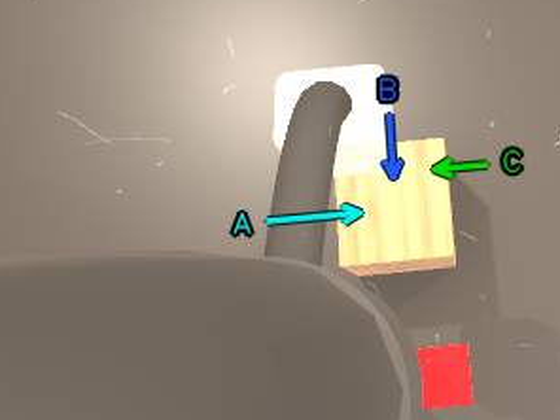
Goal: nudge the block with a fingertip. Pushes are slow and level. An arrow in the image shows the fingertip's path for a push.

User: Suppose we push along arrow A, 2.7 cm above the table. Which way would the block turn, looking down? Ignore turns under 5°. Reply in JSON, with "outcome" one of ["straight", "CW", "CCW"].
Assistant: {"outcome": "straight"}
